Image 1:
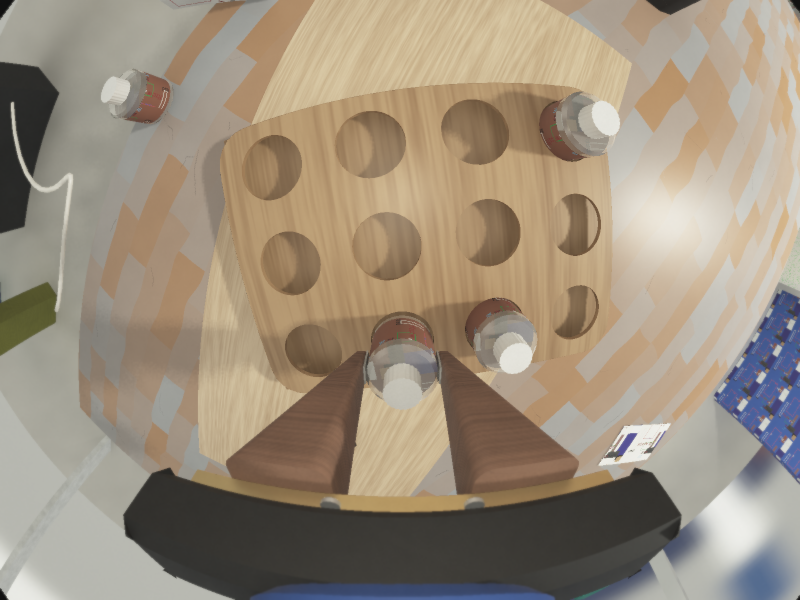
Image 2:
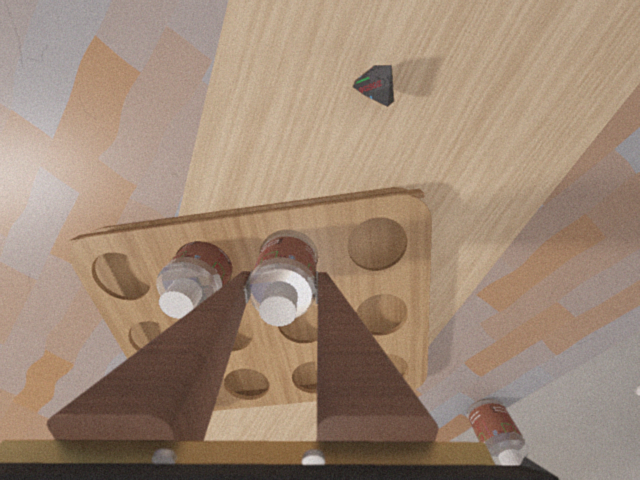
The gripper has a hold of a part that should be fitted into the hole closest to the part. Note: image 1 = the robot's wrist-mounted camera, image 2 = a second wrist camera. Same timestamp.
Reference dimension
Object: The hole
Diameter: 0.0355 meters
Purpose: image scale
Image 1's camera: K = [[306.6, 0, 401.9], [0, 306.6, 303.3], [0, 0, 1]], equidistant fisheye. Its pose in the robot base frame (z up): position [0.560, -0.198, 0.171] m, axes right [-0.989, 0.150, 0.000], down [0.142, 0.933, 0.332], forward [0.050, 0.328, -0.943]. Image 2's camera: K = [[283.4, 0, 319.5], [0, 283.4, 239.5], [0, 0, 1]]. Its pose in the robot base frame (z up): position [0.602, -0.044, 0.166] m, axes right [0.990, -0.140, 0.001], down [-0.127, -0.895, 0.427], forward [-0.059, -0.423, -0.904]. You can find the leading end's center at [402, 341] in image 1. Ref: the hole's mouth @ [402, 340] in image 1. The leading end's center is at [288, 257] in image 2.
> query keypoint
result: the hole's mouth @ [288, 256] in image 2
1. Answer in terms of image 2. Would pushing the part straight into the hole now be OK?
Yes. It's lined up and straight, so push it straight in.
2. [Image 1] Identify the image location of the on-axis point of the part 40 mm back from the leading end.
[402, 382]
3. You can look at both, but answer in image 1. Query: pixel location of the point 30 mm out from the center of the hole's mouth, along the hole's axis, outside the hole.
[402, 368]
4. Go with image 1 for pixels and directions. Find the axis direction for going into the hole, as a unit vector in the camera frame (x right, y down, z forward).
[0.00, -0.33, 0.94]
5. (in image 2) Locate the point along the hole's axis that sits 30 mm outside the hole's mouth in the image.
[283, 284]
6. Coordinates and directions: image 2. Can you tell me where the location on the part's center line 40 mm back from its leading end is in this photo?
[280, 298]
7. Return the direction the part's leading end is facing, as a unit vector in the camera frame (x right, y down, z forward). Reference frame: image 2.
[0.00, -0.43, 0.90]
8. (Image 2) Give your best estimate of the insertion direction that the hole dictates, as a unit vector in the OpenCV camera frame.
[0.00, -0.43, 0.90]
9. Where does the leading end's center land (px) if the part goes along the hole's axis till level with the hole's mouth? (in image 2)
[288, 256]
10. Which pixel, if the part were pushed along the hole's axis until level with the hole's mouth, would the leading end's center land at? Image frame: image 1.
[402, 340]
